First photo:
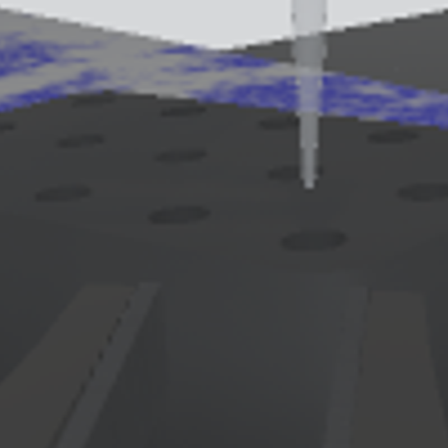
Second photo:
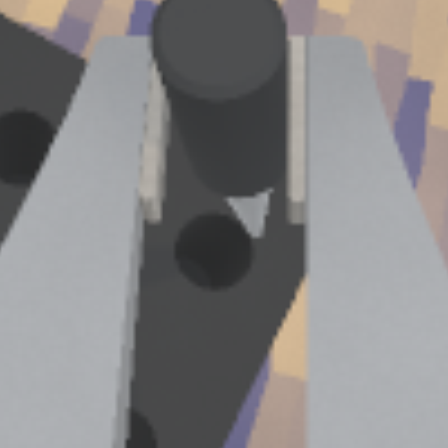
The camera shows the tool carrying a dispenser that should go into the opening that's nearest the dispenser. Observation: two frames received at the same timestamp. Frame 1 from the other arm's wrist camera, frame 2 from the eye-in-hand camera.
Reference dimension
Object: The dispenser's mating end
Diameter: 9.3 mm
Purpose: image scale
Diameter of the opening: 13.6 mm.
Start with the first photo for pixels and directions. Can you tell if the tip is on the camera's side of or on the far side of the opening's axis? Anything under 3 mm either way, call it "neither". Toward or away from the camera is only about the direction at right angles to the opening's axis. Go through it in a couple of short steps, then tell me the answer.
The first photo: tip at (309, 187), opening at (314, 240)
The second photo: tip at (255, 232), opening at (214, 251)
Let g be the gap along the axis, d the offset away from the first photo's camera, and s the offset to the right in the first photo
s ≈ -0.1 mm
In the first photo it looks 9.9 mm out along the axis: 0.95 g + 0.3 d = 9.9
In the second photo it looks 6.9 mm out along the axis: 0.22 g - 0.82 d + 0.52 s = 6.9
Solving: g = 12.1 mm, d = -5.2 mm
=> camera's side
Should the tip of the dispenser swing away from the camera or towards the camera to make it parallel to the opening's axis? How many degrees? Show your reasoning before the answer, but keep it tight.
If it were straight, the dispenser would be seen about 75° from end-on
It's seen about 87° from end-on
Its upper end leans 87 - 75 = 12° away from the camera, so its tip points towards the camera
=> 12 degrees away
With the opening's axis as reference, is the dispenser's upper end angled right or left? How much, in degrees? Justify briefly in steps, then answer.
Tip at (309, 187)
30 mm back along its center line: (309, 21)
If it were straight, that would be at (295, 23)
The difference has a component of 13.7 px right
At about 5.54 px/mm, that's 13.7 / 5.54 = 2.5 mm
Its upper end leans asin(2.5 / 30) = 5° that way, so its tip points left
=> 5 degrees right
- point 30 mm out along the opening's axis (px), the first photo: (301, 85)
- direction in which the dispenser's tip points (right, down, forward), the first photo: [-0.01, 0.98, 0.22]
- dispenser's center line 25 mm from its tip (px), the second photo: (249, 198)
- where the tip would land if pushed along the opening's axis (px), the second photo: (243, 244)
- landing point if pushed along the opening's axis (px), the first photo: (314, 248)
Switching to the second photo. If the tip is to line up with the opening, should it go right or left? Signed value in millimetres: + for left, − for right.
5.1
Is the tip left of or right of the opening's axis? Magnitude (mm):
5.1 mm right
